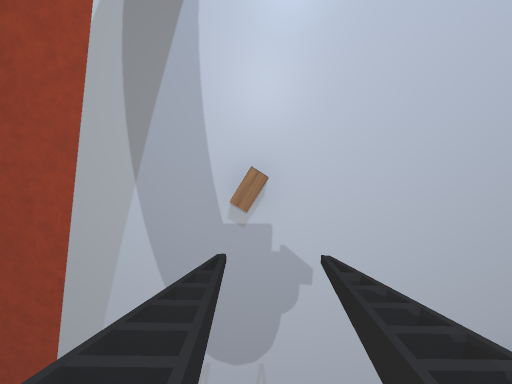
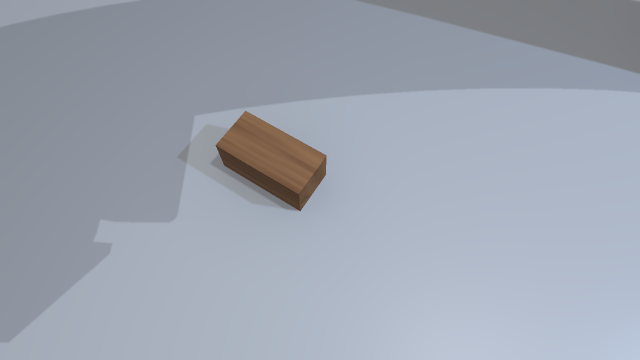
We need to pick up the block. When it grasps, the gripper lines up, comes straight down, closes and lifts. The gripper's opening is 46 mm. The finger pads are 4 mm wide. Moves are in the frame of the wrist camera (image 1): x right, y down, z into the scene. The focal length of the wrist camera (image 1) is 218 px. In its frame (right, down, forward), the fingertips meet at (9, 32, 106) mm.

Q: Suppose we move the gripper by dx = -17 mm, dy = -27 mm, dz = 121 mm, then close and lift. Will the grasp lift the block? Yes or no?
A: Yes

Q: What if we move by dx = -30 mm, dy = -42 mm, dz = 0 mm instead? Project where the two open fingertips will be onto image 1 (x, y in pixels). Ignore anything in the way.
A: (164, 171) and (259, 173)

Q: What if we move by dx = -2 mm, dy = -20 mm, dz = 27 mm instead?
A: (229, 212) and (304, 213)

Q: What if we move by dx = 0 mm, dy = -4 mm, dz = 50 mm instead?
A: (235, 230) and (300, 231)

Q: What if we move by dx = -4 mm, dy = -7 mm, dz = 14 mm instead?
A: (222, 238) and (305, 239)

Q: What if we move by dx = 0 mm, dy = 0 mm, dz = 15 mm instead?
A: (230, 248) and (312, 249)

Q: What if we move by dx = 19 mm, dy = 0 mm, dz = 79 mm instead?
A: (261, 229) and (315, 230)

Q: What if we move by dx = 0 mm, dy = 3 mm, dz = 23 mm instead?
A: (231, 250) and (309, 251)
